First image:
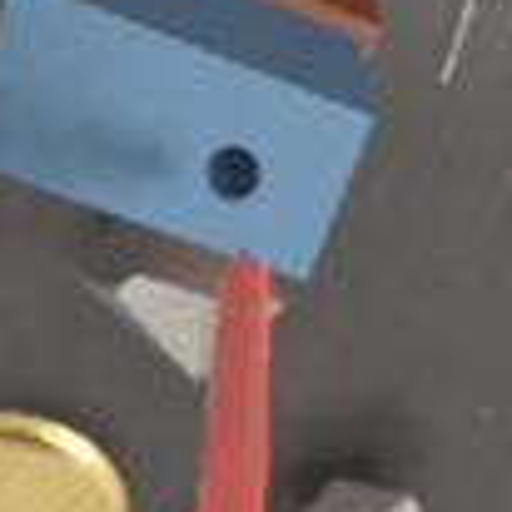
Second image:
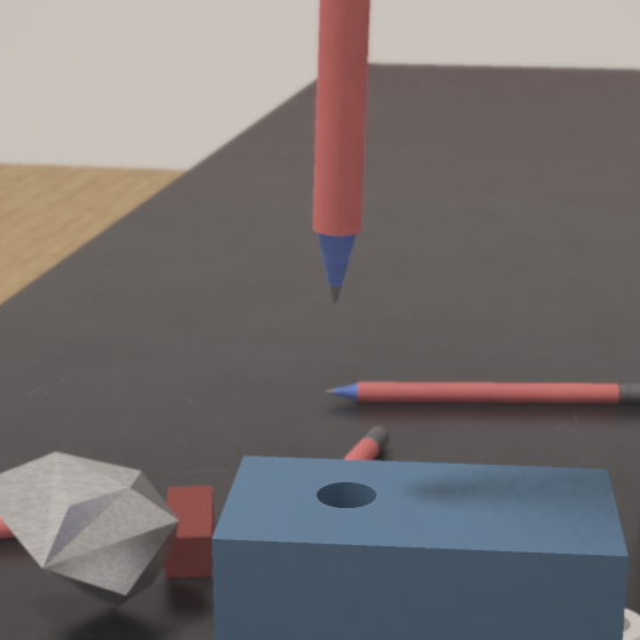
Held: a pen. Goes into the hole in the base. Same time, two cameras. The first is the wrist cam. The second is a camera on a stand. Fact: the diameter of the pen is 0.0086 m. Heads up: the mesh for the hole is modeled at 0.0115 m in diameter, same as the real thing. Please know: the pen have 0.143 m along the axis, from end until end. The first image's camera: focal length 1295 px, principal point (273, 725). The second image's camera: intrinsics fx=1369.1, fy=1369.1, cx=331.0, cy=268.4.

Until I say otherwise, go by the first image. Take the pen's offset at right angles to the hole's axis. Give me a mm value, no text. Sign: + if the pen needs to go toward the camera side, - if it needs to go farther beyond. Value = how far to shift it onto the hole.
-2.6
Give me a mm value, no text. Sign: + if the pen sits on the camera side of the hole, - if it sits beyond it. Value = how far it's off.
2.6
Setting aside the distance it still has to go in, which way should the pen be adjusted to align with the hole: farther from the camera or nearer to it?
Farther
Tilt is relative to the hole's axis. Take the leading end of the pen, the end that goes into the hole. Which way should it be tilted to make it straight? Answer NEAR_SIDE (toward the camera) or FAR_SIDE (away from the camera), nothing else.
NEAR_SIDE
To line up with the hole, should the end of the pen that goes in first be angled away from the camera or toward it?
toward
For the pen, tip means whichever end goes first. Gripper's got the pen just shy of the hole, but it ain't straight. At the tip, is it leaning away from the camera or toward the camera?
Away
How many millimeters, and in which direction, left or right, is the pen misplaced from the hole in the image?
2.8 mm, right
